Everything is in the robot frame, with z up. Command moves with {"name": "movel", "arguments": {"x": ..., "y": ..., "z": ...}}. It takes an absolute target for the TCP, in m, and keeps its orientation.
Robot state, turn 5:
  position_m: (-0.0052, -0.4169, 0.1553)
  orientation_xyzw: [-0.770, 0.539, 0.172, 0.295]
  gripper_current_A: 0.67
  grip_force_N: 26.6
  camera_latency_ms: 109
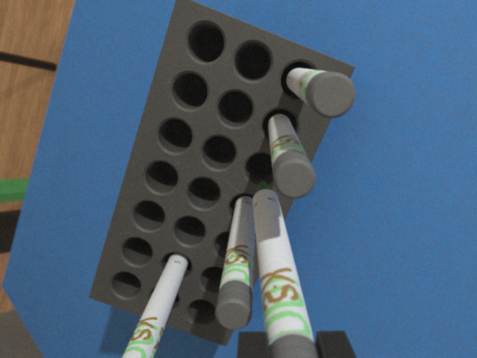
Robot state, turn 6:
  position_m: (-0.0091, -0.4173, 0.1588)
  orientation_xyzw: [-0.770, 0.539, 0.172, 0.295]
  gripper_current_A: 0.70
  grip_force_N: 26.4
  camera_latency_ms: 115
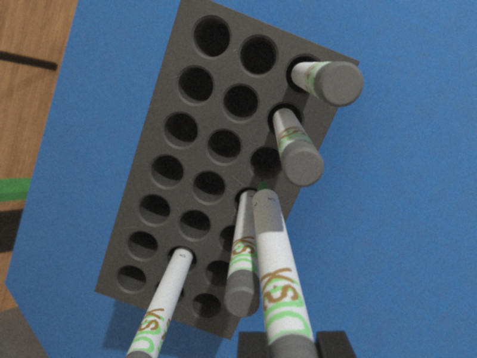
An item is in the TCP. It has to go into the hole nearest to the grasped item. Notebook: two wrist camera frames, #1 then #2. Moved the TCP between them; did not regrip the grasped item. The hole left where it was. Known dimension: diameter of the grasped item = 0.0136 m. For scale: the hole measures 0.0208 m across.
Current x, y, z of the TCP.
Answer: (-0.0091, -0.4173, 0.1588)
